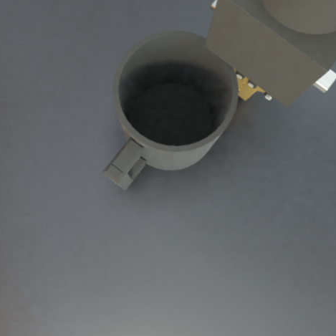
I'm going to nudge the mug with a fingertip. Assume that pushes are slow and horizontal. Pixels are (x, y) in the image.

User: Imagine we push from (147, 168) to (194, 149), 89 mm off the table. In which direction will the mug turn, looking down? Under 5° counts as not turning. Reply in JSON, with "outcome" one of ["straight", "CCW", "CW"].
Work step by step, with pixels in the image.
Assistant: In the image, it goes mostly right.
The center of mass is at (166, 118). Projected to the push's height, it's at (168, 102).
The push's line passes below the center of mass.
Pushing right, below the center of mass, turns it counterclockwise.
Answer: {"outcome": "CCW"}
